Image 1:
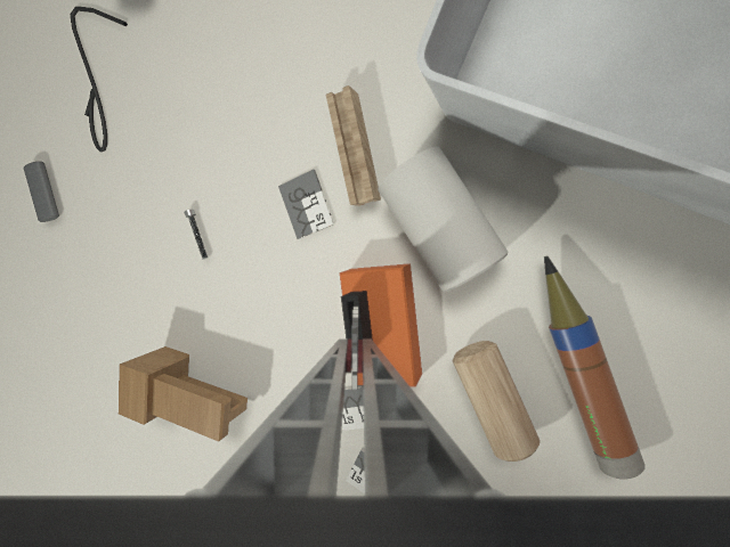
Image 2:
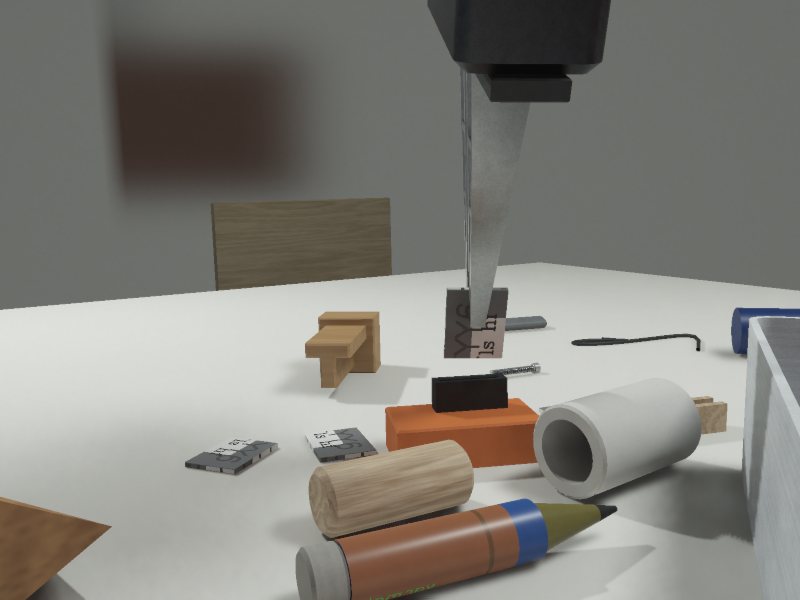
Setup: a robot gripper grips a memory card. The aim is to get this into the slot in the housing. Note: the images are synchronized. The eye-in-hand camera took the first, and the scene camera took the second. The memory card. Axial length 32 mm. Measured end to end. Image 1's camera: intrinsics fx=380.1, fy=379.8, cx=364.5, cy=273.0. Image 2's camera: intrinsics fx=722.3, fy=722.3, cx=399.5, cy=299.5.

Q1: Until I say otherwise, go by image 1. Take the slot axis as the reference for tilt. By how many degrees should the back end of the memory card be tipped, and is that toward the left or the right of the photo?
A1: 20.4°, toward the left.
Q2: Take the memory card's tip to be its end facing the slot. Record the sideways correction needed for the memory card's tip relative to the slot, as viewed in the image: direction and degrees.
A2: Right, 20.4°
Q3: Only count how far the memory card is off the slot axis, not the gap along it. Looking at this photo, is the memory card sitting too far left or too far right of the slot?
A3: It's sitting too far right.
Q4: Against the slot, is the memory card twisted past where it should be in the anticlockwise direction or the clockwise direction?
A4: clockwise
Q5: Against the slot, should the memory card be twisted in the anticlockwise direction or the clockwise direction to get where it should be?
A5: anticlockwise
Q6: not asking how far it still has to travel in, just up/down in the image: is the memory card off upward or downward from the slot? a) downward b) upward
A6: b
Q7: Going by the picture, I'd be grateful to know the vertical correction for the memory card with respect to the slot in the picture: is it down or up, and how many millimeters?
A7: Down, 1 mm
